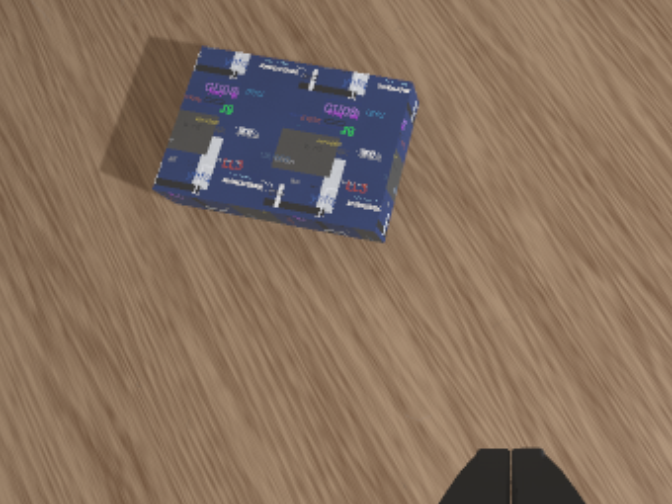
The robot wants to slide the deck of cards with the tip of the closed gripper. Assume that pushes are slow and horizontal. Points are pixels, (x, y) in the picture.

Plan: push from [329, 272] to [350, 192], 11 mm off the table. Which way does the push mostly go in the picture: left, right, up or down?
up

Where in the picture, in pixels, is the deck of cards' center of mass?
[292, 144]

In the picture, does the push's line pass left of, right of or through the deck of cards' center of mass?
Right of it

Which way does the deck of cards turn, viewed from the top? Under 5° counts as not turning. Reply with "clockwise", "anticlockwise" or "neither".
anticlockwise
